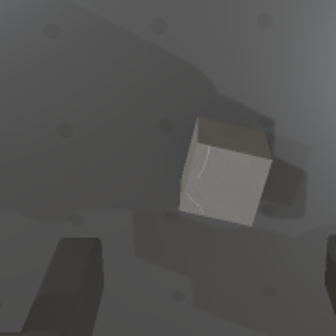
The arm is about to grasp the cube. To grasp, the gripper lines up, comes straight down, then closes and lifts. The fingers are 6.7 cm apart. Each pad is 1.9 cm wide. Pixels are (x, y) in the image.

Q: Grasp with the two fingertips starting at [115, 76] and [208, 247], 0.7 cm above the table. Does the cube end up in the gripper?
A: No
